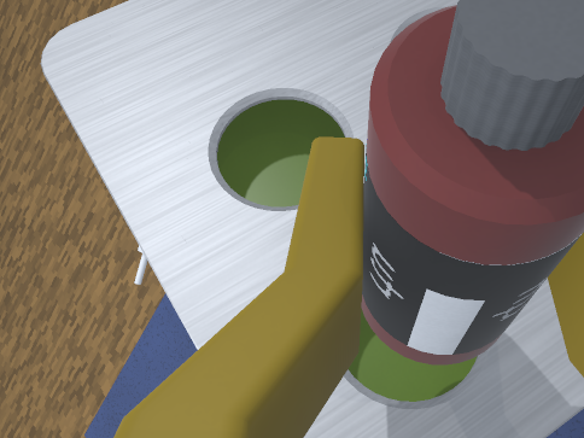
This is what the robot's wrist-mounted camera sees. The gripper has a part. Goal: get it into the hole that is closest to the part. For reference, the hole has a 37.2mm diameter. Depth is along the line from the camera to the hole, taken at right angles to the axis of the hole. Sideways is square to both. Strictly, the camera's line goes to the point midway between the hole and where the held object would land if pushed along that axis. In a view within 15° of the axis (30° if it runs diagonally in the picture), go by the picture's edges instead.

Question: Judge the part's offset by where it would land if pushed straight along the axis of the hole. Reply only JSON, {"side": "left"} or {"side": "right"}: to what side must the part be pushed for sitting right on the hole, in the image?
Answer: {"side": "left"}
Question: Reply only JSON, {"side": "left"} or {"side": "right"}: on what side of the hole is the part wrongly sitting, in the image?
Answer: {"side": "right"}
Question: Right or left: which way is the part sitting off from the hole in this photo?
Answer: right
